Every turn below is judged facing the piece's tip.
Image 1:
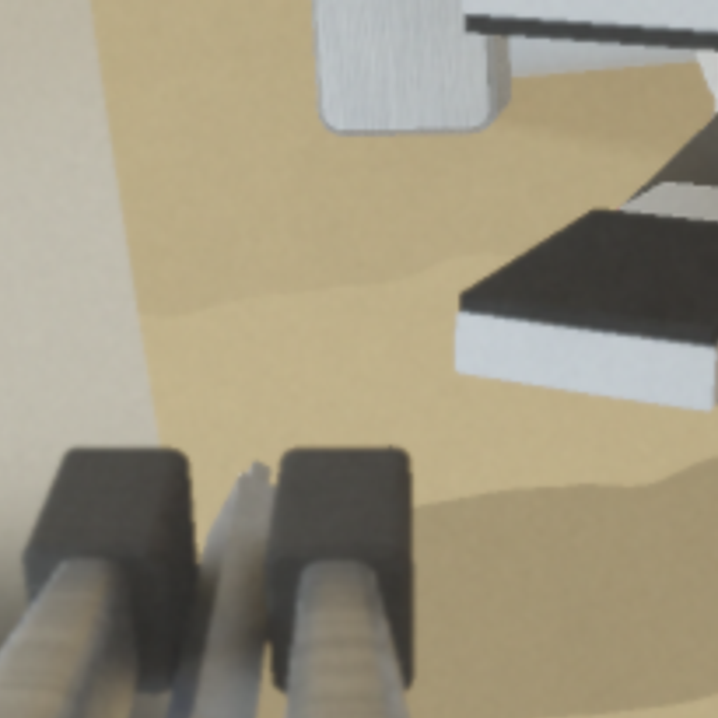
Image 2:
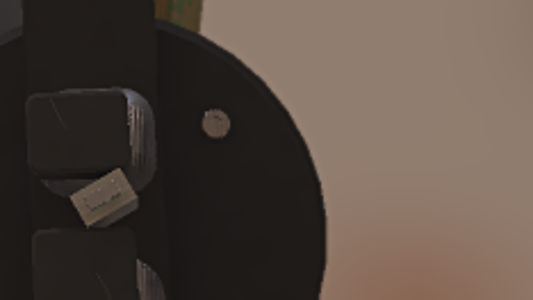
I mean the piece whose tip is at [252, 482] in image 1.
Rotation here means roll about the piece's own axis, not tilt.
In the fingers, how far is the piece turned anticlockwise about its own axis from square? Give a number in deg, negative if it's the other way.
28.0
